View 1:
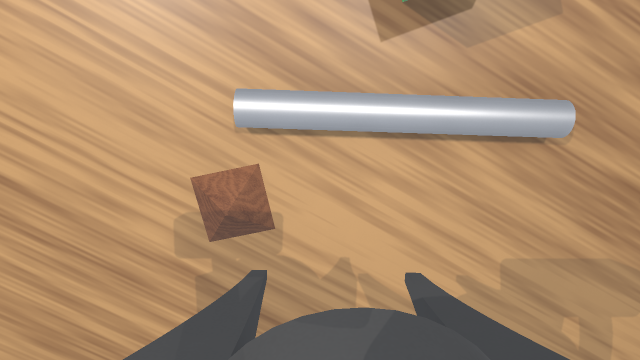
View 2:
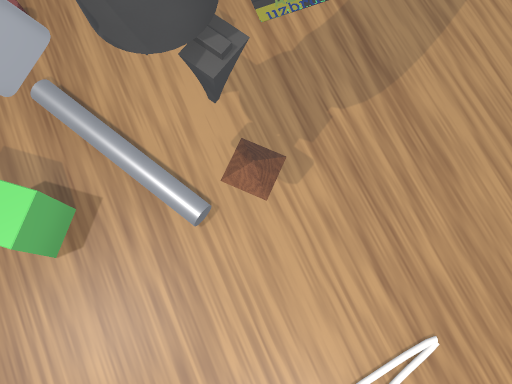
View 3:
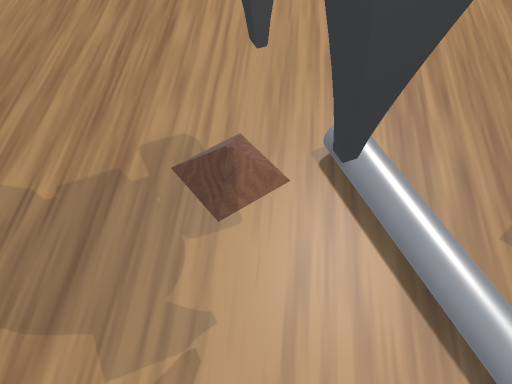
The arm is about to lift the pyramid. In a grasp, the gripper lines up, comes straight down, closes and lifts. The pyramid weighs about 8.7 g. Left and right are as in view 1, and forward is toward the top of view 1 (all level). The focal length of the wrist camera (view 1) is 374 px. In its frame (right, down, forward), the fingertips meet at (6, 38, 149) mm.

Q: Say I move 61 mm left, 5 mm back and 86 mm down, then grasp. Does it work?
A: No.

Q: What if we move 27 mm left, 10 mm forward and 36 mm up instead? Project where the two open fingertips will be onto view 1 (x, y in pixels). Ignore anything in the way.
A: (159, 301) and (345, 304)

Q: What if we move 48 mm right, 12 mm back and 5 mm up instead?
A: (387, 307) and (526, 310)

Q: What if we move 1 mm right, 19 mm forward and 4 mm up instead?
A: (265, 234) and (411, 237)

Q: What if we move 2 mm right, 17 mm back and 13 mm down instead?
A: (276, 295) and (400, 297)

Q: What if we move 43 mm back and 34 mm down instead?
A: (278, 318) and (384, 320)

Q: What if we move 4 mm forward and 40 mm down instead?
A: (276, 227) and (387, 230)

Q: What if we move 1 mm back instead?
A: (267, 277) and (404, 279)

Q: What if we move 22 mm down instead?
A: (272, 251) and (393, 253)
